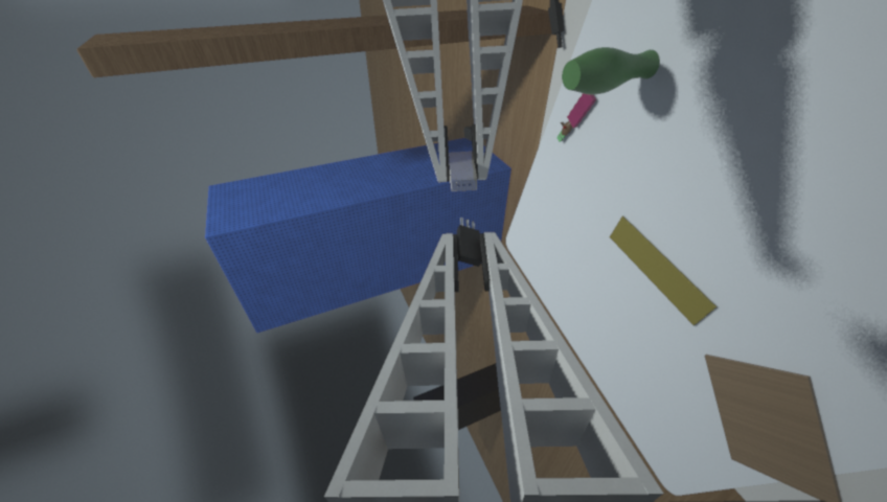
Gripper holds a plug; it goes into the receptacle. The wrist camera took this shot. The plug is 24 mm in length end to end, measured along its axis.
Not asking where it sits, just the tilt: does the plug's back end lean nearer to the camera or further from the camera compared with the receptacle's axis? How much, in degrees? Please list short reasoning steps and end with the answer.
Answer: If it were straight, the plug would be seen about 39° from end-on
It's seen about 38° from end-on
Its back end leans 39 - 38 = 1° nearer to the camera, so its tip points further from the camera
=> 1° nearer
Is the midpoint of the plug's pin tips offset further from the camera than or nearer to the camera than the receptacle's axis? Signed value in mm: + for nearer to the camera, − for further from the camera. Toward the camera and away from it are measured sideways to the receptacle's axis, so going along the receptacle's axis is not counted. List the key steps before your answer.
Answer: Tip at (467, 220), receptacle at (464, 185)
Gap along the axis ≈ 18.3 mm
Pushed straight in, it lands at (463, 194)
Its miss has a component of 9.3 px further from the camera
Scale that way ≈ 1.87 px/mm
Offset = 9.3 / 1.87 = 5.0 mm
=> -5.0
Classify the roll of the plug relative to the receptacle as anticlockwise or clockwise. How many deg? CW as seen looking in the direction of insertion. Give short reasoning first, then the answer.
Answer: Across its tip, its midline runs from (460, 218) to (473, 222)
Matched to the receptacle, that would run from (459, 220) to (474, 220)
So it's rolled about 24° clockwise
=> 24° clockwise
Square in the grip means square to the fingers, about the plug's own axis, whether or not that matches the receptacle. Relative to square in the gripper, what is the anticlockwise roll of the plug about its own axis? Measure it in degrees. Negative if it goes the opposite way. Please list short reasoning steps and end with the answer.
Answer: Across its tip, its midline runs from (460, 218) to (473, 222)
Square in the fingers, that would run from (459, 220) to (474, 220)
So it's rolled about 24° clockwise
=> -24
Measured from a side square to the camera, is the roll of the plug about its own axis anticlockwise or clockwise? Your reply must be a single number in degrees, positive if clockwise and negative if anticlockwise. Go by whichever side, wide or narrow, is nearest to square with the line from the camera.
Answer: 27
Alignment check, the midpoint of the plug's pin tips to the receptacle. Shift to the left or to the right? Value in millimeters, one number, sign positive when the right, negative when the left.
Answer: 0.7
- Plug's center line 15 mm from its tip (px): (468, 244)
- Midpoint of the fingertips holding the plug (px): (468, 239)
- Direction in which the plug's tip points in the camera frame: [0.00, -0.67, 0.74]
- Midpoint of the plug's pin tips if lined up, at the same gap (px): (467, 210)
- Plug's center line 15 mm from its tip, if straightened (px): (470, 245)
